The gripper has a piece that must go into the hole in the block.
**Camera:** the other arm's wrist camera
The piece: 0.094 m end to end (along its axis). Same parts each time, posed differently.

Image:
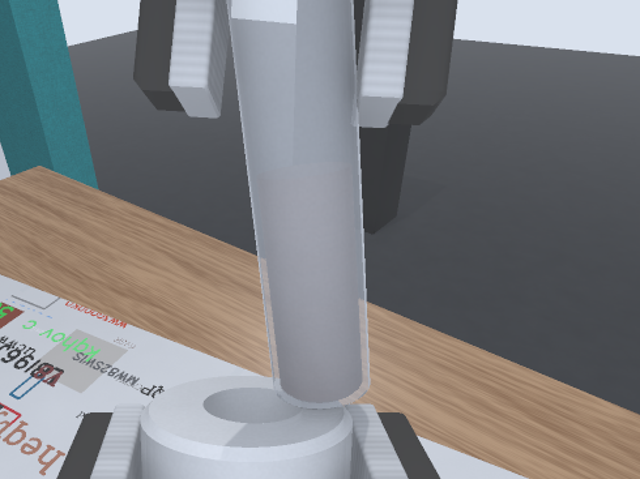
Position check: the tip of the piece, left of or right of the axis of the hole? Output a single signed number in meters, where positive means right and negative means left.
0.0164
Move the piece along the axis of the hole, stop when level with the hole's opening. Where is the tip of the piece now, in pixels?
(320, 399)

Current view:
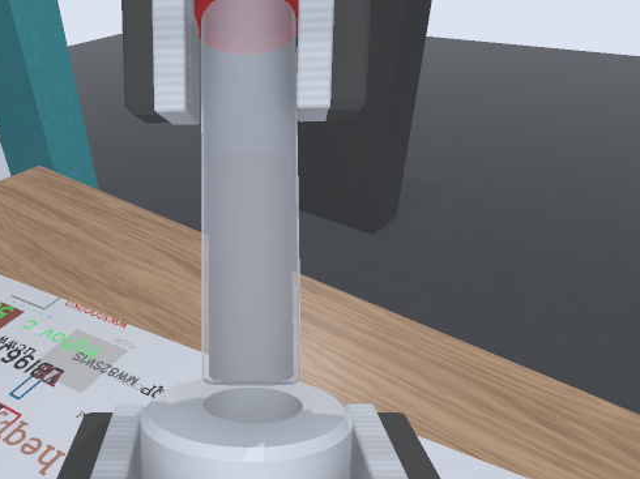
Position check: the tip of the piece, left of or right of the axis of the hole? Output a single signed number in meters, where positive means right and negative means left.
-0.0004
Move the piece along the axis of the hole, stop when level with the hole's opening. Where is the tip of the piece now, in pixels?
(250, 407)

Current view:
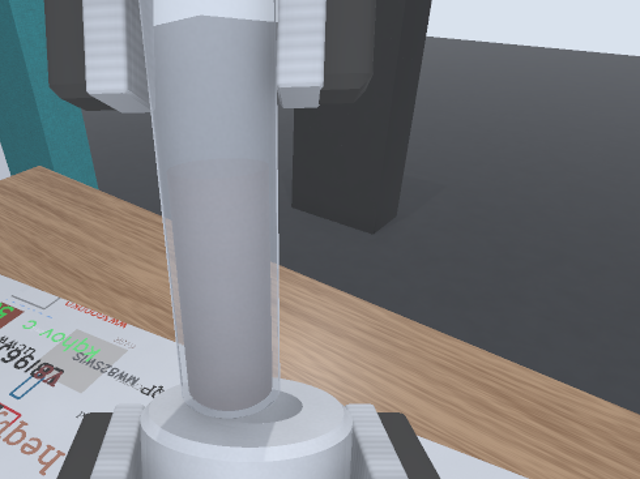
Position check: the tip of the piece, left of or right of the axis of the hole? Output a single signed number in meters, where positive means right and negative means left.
-0.0052
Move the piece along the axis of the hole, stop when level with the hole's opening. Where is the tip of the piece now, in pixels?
(230, 405)

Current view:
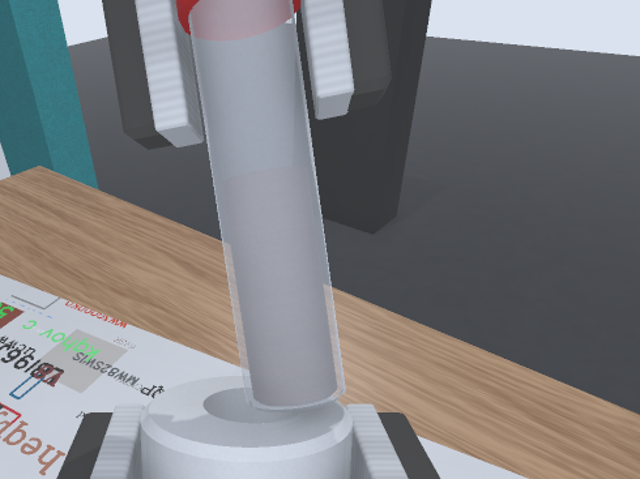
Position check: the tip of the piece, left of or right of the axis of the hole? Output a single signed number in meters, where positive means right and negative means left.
0.0102
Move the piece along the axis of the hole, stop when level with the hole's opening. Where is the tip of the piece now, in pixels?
(295, 407)

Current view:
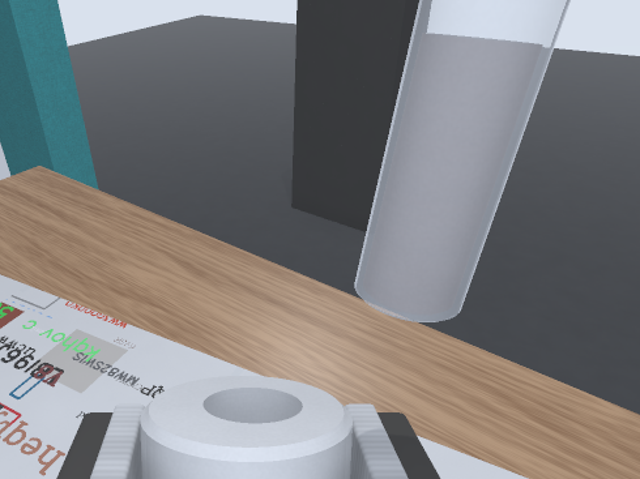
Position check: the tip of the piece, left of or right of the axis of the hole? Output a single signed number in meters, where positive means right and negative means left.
0.0339
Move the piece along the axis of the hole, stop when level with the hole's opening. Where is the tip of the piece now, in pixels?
(398, 409)

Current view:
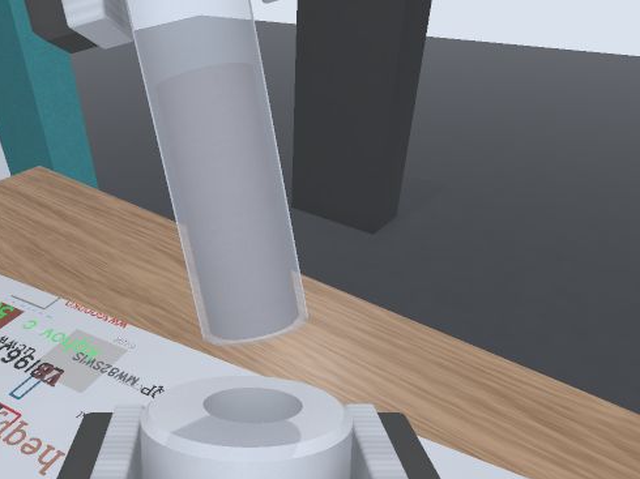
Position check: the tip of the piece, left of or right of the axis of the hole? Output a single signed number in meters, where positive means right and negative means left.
0.0005
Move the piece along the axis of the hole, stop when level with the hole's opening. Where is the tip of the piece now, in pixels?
(254, 416)

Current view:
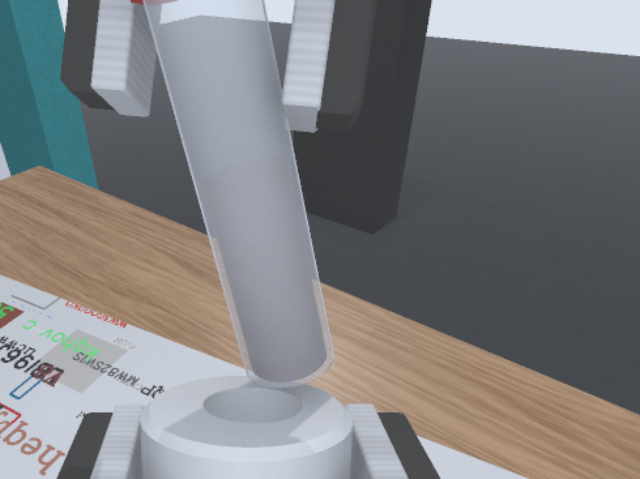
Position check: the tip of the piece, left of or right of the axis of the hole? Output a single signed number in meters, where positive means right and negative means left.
0.0092
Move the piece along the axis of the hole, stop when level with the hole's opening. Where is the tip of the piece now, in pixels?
(289, 386)

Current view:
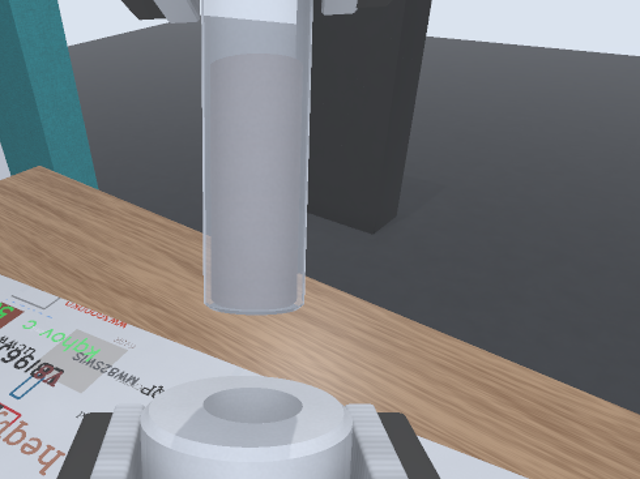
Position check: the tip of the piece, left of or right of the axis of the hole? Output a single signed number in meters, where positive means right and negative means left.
0.0000
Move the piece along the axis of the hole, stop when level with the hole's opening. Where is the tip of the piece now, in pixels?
(252, 403)
